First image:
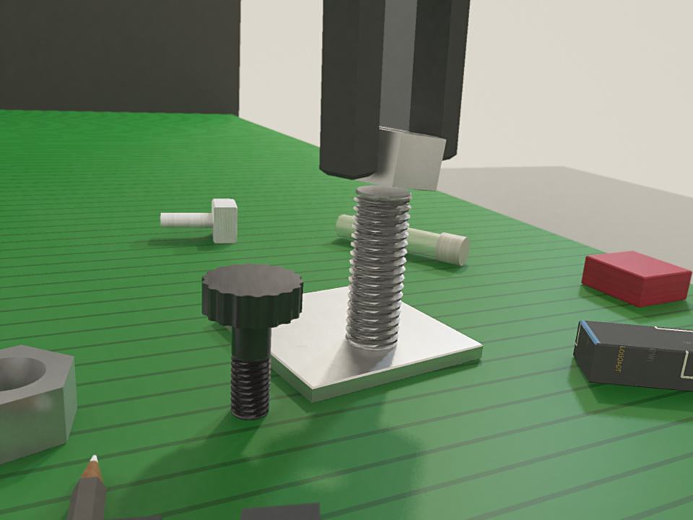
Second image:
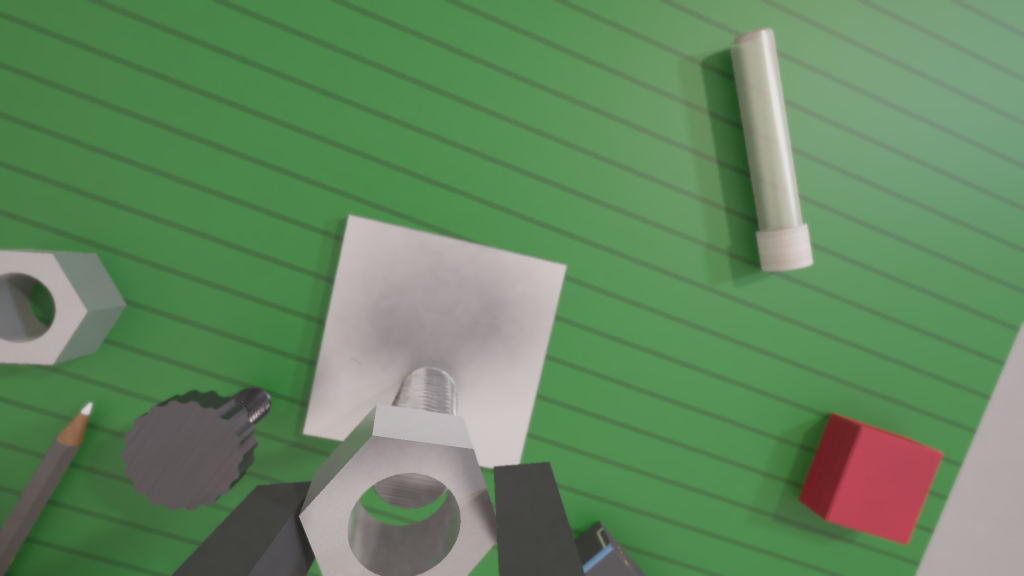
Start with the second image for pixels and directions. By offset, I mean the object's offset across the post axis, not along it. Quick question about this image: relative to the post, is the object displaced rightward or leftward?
It's displaced leftward.

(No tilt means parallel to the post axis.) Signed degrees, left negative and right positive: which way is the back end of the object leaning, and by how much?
+7°

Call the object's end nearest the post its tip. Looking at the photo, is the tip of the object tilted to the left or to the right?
To the left.

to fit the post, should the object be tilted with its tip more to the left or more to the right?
right

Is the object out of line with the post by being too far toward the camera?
No

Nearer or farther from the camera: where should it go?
nearer
